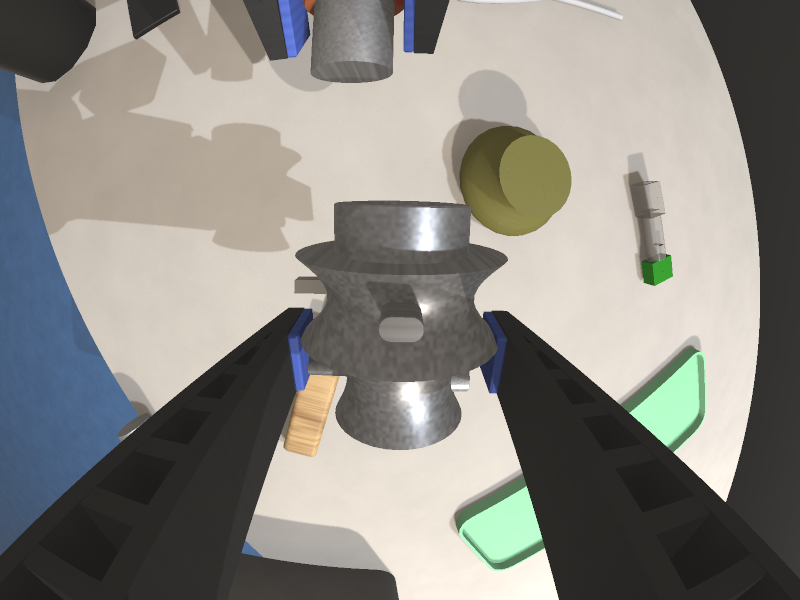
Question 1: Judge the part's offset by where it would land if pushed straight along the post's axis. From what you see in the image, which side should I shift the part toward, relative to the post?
The left
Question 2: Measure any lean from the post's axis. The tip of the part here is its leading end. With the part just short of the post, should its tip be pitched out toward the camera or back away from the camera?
Out toward the camera
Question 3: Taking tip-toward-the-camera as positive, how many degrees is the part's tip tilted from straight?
-2.2 degrees
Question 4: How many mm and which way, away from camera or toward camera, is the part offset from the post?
6.1 mm toward the camera.
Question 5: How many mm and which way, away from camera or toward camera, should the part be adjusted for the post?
6.1 mm away from the camera.
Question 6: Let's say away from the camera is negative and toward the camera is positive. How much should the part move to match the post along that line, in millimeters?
-6.1 mm
